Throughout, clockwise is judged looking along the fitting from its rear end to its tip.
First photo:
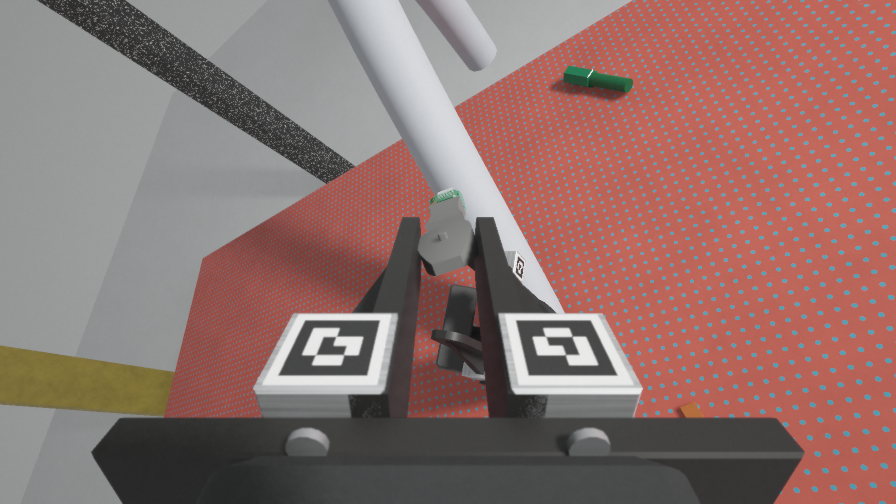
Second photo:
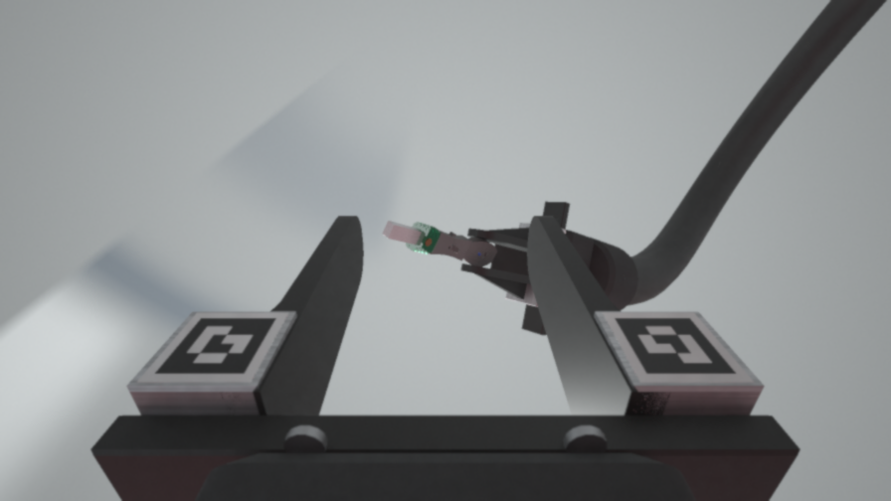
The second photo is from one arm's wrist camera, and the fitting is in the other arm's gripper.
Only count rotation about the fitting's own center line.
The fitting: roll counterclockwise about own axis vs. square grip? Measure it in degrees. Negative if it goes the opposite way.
19
